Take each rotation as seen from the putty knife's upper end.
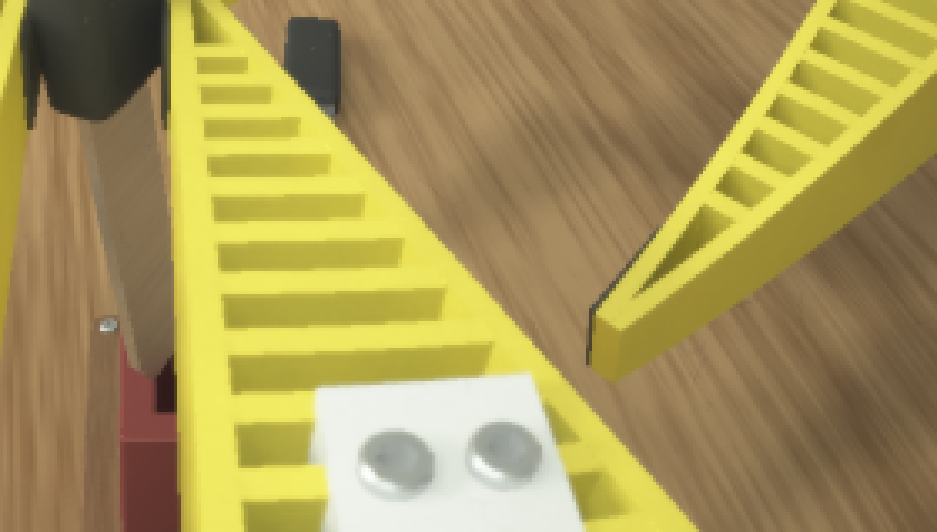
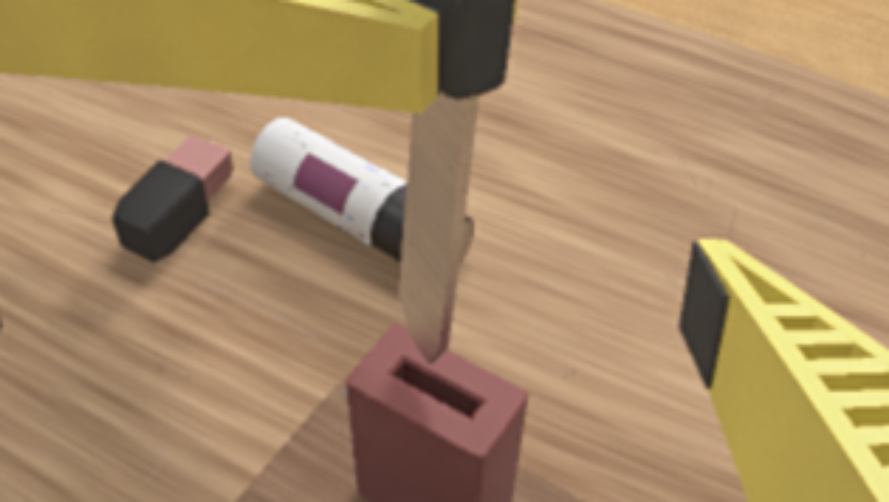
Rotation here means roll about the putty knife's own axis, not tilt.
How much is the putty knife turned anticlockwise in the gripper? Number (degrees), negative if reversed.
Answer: -30
